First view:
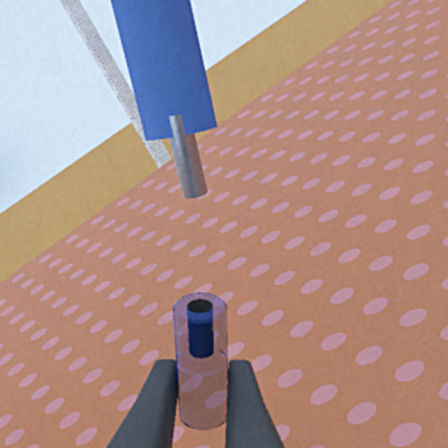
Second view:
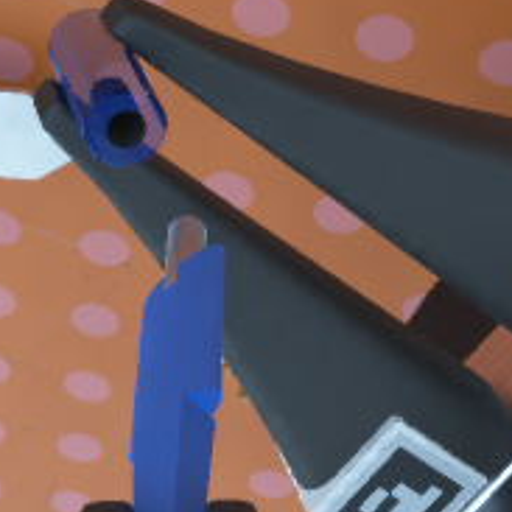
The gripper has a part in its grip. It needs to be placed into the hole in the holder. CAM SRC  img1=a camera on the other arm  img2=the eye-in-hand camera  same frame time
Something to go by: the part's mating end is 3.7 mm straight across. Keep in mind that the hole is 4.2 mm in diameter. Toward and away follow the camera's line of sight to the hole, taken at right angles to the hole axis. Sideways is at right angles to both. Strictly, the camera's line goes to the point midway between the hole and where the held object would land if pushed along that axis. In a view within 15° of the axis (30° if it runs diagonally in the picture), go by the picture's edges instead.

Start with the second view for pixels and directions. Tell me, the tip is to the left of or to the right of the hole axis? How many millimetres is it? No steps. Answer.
right, 1 mm
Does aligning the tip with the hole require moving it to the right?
no
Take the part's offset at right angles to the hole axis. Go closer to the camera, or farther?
Closer.
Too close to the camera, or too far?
Too far.
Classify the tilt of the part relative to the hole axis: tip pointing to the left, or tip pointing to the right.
right
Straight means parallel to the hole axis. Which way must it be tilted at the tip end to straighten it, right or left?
left
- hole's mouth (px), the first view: (199, 305)
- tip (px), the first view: (195, 194)
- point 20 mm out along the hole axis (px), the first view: (195, 194)
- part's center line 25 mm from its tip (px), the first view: (154, 17)
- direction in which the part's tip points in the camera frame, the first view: [0.20, 0.88, 0.43]
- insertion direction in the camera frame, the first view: [0.01, 0.81, 0.59]
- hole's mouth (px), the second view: (126, 130)
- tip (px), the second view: (187, 231)
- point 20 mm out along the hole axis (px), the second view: (167, 217)
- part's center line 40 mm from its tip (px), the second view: (171, 486)
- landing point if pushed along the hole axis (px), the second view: (142, 139)
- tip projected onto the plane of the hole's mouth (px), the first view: (200, 313)
